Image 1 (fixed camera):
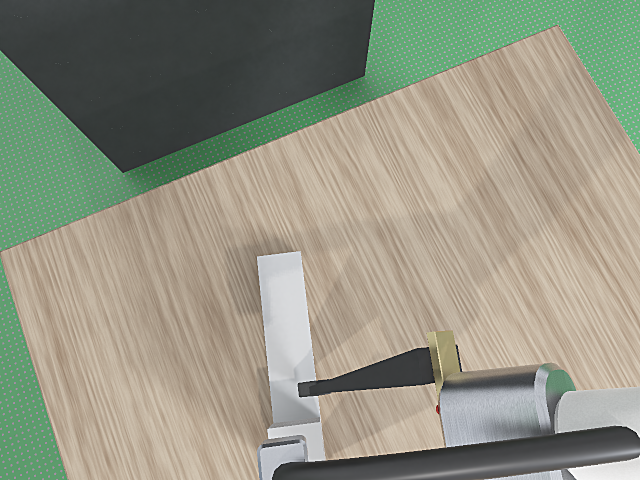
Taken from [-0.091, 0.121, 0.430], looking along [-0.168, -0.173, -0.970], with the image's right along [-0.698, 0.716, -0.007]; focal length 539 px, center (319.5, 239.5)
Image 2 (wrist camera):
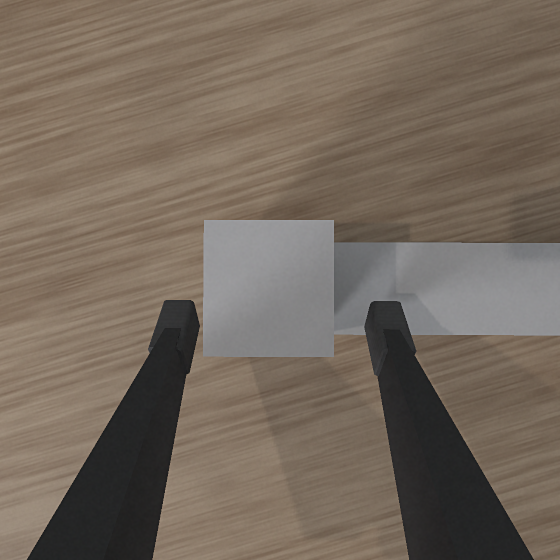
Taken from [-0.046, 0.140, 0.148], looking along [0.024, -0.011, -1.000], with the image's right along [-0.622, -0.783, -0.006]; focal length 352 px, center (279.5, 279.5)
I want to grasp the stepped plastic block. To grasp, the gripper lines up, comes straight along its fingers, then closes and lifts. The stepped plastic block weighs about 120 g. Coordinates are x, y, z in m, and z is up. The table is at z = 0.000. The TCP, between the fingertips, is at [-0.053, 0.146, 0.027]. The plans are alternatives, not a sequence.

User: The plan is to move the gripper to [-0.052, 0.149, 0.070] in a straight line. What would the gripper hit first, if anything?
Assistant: Nothing

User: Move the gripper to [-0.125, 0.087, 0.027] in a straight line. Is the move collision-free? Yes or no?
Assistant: No

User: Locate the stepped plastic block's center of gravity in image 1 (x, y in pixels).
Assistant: [292, 386]

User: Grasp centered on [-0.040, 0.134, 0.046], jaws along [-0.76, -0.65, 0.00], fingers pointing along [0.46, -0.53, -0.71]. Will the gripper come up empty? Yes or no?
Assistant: No

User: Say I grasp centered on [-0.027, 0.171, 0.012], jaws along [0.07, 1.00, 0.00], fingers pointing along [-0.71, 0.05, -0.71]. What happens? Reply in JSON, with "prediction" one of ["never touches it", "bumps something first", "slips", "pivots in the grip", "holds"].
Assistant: {"prediction": "bumps something first"}

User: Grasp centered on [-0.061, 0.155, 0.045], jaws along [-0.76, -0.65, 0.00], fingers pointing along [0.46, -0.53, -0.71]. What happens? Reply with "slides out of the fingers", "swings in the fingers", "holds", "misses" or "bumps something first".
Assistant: slides out of the fingers

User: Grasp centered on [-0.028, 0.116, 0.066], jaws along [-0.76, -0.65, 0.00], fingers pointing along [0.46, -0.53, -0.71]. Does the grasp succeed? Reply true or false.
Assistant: false

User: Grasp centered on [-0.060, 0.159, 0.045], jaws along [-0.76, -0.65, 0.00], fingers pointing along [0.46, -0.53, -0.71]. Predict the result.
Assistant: A finger catches its edge, and pushes it aside.

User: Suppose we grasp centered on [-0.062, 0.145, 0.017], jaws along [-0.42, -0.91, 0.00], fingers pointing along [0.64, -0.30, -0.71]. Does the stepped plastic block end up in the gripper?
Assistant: No.

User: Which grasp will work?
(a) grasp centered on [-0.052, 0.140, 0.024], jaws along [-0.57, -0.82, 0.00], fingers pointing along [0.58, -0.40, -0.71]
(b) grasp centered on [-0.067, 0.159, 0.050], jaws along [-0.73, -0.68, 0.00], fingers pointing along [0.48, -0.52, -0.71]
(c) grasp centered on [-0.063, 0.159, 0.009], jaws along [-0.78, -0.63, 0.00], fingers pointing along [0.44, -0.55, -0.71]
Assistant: (a)
